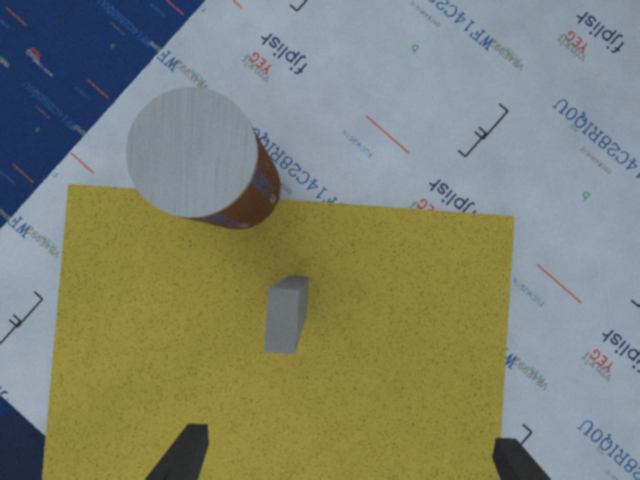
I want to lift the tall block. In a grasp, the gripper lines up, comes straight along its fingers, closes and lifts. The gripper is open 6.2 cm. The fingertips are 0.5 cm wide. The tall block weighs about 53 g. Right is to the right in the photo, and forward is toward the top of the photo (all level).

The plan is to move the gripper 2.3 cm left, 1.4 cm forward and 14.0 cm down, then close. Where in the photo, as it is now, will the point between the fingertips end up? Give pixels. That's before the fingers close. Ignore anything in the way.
[293, 303]

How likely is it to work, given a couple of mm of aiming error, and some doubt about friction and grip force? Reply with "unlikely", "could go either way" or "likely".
likely
